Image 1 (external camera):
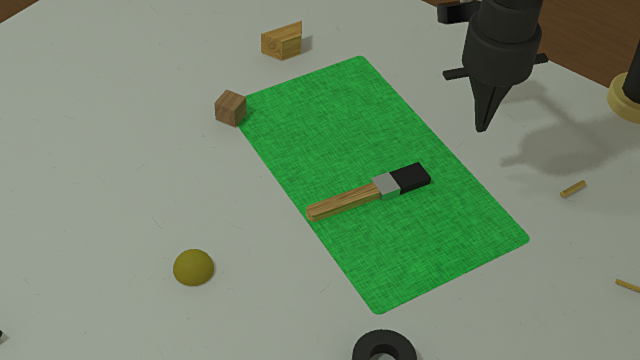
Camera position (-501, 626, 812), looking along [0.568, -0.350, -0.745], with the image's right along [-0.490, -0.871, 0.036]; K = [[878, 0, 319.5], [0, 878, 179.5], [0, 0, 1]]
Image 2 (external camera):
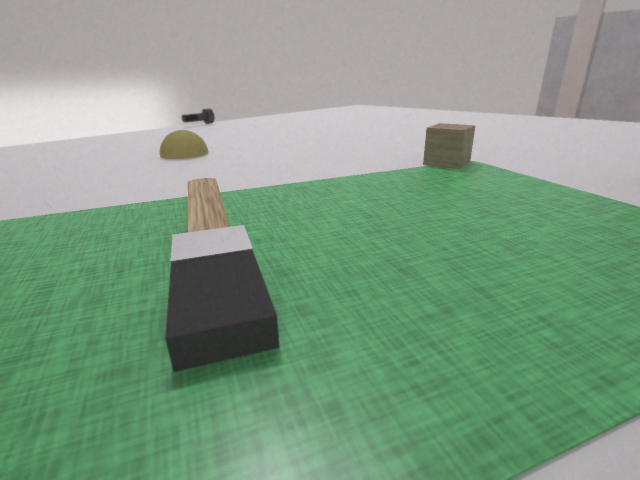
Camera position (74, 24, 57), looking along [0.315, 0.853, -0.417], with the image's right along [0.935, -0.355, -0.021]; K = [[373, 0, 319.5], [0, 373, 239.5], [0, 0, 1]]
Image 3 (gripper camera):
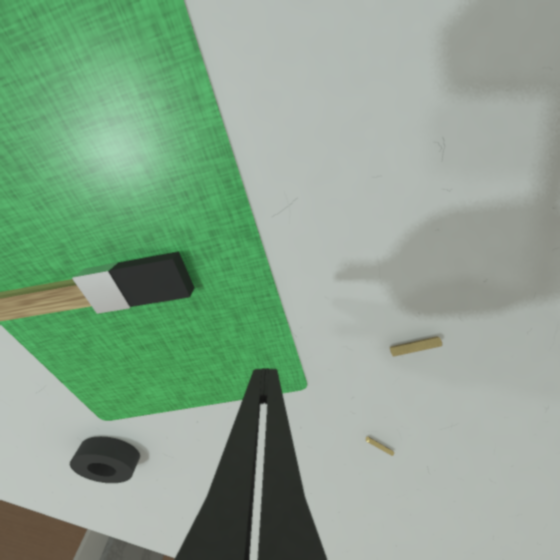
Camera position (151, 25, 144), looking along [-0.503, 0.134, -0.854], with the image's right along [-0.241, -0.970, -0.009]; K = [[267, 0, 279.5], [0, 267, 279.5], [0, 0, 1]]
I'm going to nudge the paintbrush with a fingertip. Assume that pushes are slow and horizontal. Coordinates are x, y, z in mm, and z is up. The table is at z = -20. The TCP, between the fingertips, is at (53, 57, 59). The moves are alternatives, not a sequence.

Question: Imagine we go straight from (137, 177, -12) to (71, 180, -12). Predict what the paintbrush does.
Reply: It slides, and turns clockwise by about 20° (seen from above).

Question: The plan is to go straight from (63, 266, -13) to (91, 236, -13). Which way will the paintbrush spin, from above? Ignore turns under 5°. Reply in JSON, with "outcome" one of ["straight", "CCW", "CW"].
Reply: {"outcome": "CW"}
